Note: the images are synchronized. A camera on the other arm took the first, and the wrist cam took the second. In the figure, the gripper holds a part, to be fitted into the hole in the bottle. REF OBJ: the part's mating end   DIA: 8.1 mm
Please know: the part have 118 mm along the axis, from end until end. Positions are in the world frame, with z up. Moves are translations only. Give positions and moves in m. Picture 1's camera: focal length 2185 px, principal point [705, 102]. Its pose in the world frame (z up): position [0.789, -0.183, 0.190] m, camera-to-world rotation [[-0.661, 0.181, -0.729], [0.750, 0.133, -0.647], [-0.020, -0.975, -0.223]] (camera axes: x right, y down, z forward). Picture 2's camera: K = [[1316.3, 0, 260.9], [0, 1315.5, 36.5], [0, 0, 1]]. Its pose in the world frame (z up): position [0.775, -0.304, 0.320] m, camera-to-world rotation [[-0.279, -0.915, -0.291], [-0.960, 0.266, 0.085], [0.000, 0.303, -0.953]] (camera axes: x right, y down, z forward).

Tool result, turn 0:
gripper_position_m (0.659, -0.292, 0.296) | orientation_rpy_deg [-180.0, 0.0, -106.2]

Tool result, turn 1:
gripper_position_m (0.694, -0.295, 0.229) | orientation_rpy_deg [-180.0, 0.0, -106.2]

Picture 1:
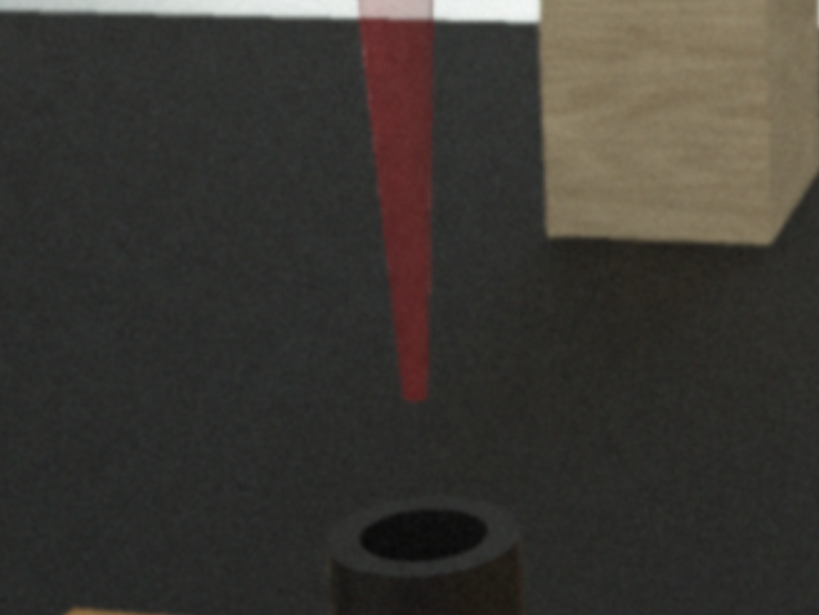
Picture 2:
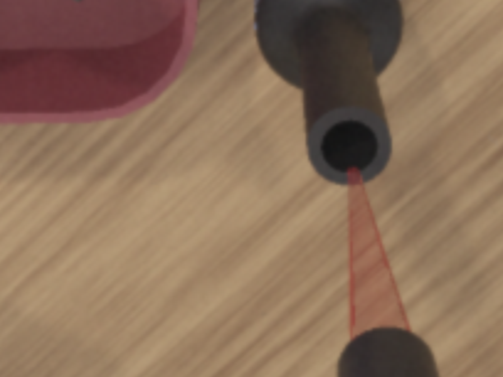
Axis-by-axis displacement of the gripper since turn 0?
(0.035, -0.003, -0.067)
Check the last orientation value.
[-180.0, 0.0, -106.2]
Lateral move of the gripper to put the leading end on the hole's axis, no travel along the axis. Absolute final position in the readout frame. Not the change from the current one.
(0.694, -0.295, 0.229)
